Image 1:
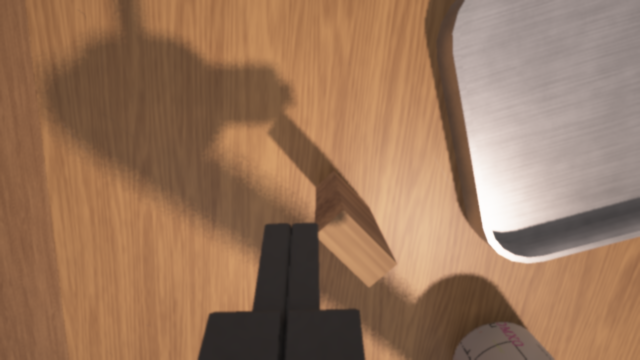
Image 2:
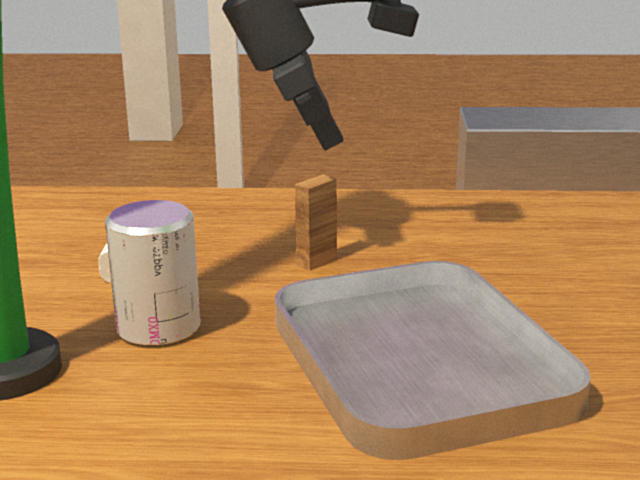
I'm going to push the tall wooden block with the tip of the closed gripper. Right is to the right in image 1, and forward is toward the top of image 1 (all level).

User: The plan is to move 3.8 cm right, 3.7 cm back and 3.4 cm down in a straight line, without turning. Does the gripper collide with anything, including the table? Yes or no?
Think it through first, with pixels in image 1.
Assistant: Path of the gripper's tip: (293, 239) to (371, 276)
Height above the table: 11.7 cm to 8.3 cm
After 4.6 cm, a finger hits the tall wooden block at (360, 279).
Answer: Yes
